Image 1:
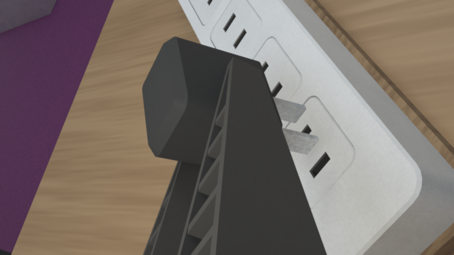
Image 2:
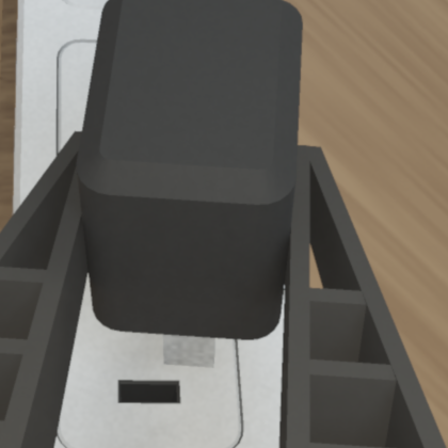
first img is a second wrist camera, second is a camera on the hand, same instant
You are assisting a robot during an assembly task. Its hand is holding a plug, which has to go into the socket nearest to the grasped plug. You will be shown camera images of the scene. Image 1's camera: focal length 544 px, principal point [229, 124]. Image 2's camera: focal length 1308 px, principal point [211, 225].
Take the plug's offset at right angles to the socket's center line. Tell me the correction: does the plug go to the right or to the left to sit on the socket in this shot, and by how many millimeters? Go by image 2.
To the left, 4.8 millimeters

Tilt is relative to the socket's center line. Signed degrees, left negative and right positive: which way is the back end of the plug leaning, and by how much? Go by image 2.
-8.3°

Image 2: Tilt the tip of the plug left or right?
Left

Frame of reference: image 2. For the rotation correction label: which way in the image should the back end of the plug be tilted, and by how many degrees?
Right, 8.3°

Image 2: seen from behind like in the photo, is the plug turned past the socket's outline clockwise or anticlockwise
clockwise

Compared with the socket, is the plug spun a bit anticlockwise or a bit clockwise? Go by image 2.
clockwise

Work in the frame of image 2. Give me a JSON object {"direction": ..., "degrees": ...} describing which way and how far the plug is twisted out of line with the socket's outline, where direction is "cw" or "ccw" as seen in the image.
{"direction": "cw", "degrees": 7.7}

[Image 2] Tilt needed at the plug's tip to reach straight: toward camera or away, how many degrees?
Away, 2.5°

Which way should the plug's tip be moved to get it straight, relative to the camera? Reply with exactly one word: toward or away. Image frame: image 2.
away

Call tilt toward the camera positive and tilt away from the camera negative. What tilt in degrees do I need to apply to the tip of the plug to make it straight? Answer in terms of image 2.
-2.5°

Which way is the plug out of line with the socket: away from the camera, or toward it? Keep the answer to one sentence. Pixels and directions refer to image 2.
It is out of line away from the camera.

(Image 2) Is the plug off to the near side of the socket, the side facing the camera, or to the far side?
far
